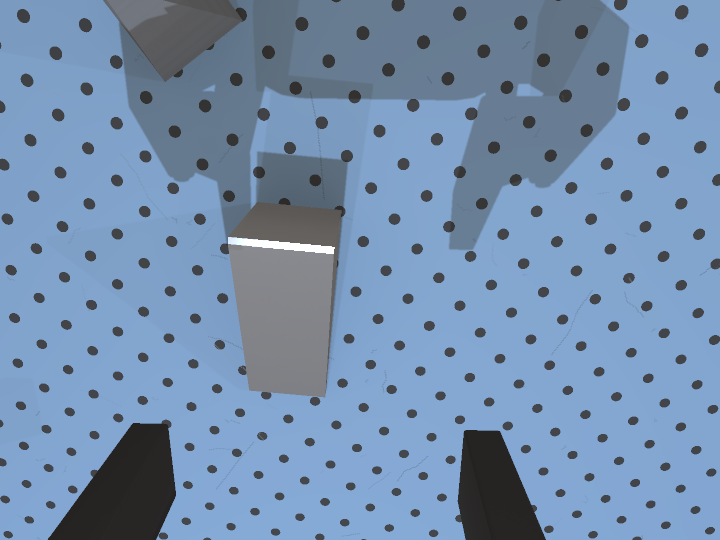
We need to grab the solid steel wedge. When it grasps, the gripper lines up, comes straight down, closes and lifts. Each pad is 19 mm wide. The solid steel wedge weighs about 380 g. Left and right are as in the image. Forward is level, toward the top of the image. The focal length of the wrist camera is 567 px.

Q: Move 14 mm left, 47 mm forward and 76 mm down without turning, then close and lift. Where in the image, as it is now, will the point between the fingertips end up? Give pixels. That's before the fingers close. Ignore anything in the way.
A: (289, 184)

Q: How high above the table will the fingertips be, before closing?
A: 11 mm

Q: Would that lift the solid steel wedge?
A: No

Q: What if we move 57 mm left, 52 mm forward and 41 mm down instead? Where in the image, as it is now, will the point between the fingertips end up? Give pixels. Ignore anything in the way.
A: (105, 192)

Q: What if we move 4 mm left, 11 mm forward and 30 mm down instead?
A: (308, 354)

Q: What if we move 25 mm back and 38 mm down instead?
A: (329, 449)
